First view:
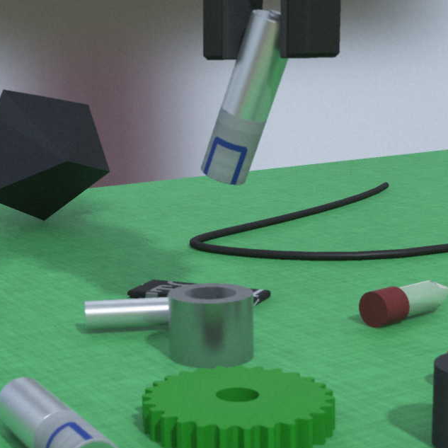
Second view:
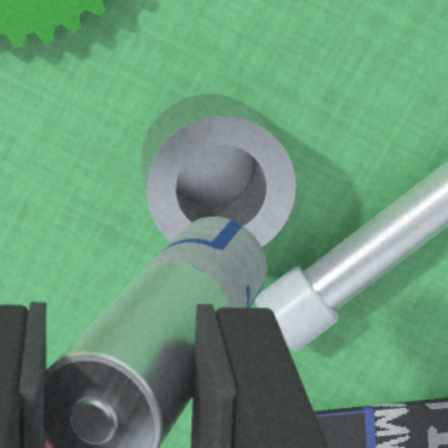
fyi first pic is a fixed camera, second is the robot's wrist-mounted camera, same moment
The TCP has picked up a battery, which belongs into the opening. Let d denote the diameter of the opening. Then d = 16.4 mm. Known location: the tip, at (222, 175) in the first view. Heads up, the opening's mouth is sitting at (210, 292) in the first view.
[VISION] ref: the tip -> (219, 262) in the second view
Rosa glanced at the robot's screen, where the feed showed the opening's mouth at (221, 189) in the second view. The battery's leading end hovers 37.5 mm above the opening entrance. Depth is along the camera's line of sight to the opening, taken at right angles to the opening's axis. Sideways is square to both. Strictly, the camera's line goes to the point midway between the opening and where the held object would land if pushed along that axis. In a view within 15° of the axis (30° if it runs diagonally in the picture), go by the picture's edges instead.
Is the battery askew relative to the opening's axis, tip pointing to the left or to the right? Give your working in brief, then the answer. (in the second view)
Tip at (219, 262)
50 mm back along its center line: (95, 417)
If it were straight, that would be at (280, 434)
The difference has a component of 166.9 px to the left
At about 9.68 px/mm, that's 166.9 / 9.68 = 17.2 mm
Its rear end leans asin(17.2 / 50) = 20° that way, so its tip points to the right
=> right

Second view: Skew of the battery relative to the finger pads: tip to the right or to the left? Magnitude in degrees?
22 degrees right
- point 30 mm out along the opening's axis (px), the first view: (208, 199)
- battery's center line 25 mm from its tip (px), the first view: (248, 99)
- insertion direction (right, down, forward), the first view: [0.04, 0.98, 0.22]
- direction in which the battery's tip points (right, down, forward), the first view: [-0.26, 0.87, 0.42]
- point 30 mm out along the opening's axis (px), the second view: (245, 243)
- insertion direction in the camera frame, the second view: [0.01, -0.22, 0.98]
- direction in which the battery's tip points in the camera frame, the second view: [0.38, -0.21, 0.90]
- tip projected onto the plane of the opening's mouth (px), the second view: (193, 190)
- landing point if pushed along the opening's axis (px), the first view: (224, 294)

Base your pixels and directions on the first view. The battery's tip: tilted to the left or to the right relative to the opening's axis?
left

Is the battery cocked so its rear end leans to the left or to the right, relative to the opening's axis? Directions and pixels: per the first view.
right

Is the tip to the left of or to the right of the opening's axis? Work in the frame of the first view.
right

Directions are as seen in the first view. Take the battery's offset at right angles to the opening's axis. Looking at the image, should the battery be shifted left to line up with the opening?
Yes
